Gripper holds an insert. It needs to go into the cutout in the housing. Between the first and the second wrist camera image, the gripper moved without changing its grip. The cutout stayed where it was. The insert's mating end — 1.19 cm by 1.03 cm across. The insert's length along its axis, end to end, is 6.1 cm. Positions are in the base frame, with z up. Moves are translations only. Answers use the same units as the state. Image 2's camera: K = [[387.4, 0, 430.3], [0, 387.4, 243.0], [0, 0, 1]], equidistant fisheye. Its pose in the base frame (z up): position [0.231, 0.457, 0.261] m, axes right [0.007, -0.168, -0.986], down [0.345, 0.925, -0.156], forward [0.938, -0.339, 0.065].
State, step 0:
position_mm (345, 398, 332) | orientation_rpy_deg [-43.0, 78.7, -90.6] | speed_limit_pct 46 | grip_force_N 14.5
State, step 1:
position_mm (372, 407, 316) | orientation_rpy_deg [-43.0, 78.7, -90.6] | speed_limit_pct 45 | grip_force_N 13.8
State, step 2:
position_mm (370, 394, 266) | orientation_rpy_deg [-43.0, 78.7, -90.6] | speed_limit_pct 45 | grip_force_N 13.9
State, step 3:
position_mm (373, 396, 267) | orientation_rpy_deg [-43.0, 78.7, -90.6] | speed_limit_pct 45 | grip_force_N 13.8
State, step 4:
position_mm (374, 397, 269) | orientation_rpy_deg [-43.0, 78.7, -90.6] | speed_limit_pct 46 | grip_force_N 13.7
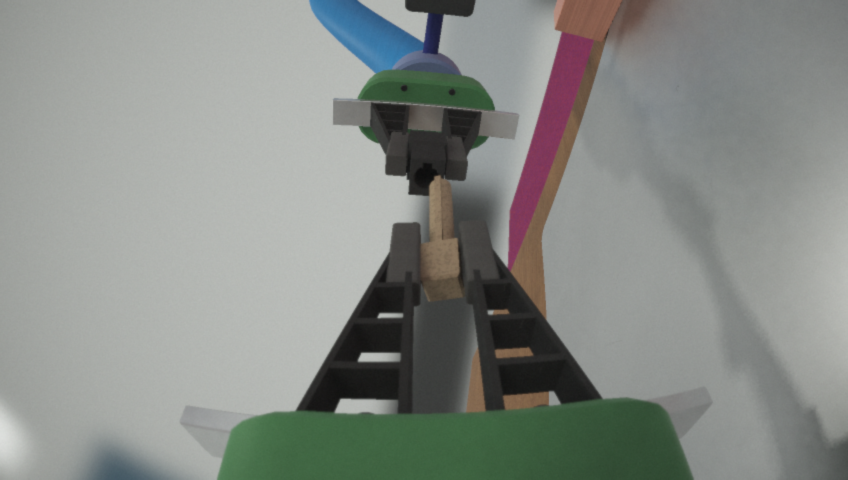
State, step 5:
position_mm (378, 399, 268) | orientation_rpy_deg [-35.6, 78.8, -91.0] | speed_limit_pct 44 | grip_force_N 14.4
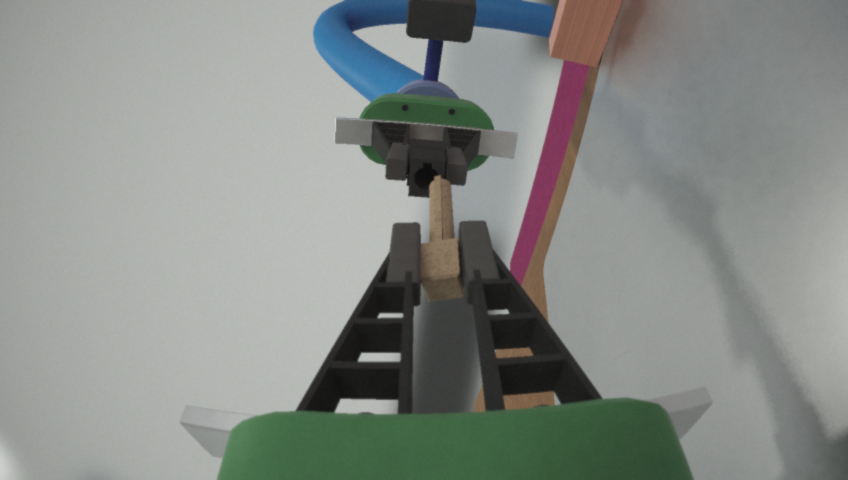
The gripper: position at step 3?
(373, 396, 267)
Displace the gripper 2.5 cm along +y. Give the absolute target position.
(378, 424, 268)
